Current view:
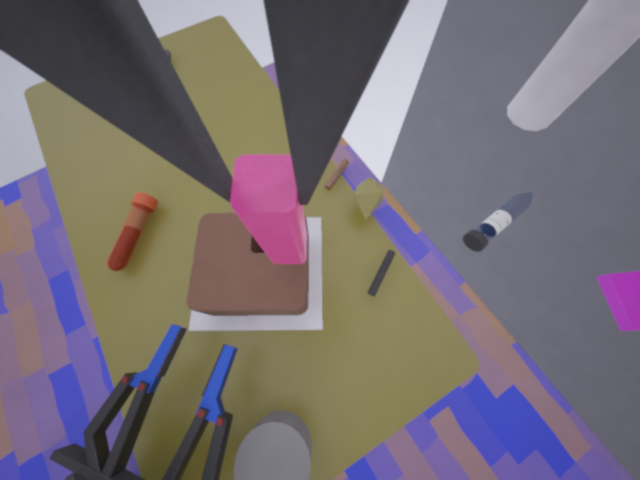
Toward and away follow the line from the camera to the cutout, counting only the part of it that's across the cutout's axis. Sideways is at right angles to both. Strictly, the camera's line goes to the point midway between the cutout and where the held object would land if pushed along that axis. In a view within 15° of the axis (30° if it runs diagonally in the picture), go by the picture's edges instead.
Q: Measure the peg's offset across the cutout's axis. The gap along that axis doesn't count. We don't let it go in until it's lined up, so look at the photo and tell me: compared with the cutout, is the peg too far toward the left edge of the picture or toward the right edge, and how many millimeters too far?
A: Toward the right edge, 13.8 mm
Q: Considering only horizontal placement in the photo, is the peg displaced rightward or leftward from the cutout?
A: It's displaced rightward.
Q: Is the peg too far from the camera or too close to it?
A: Too close to the camera, by 22.9 mm.
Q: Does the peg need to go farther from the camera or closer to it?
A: Farther from the camera, by 22.9 mm.
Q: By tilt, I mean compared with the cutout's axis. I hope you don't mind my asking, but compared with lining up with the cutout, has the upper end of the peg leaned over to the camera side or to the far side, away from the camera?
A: Camera side
